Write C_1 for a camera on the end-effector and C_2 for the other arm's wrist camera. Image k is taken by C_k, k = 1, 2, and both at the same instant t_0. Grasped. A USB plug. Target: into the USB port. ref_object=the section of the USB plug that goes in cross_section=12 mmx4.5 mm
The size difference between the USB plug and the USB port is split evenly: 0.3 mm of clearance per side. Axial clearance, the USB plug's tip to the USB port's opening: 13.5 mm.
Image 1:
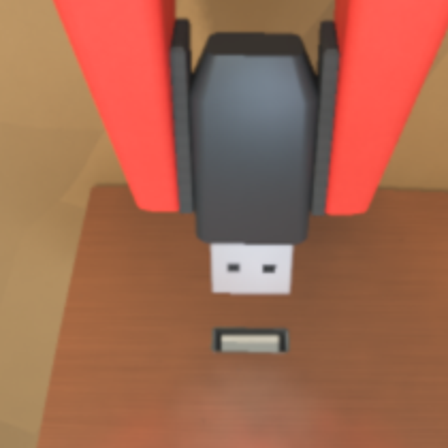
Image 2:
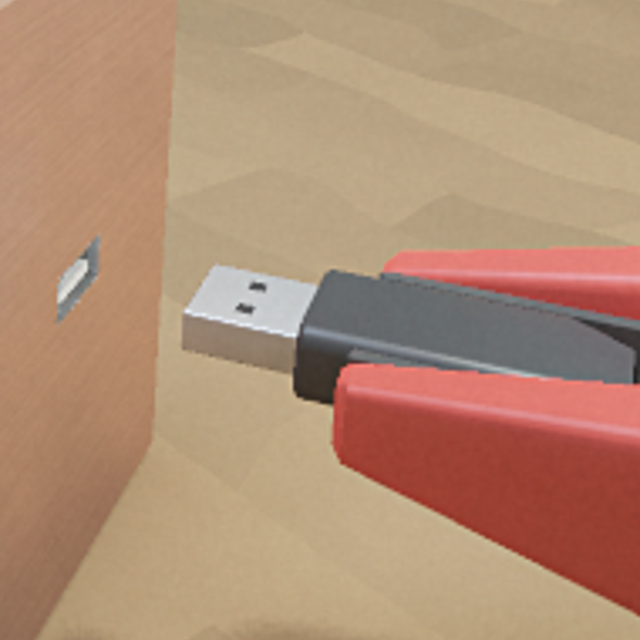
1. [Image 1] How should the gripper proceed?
It's lined up and straight, so push it straight in.
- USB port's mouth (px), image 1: (250, 340)
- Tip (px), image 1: (251, 283)
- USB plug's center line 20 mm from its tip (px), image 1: (252, 183)
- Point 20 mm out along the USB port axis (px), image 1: (251, 254)
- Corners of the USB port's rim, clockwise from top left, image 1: (213, 328), (287, 329), (287, 352), (212, 351)
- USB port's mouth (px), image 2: (78, 278)
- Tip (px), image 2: (197, 305)
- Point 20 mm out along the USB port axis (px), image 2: (258, 317)
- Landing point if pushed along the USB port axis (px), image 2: (78, 279)
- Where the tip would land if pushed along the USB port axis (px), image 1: (250, 339)
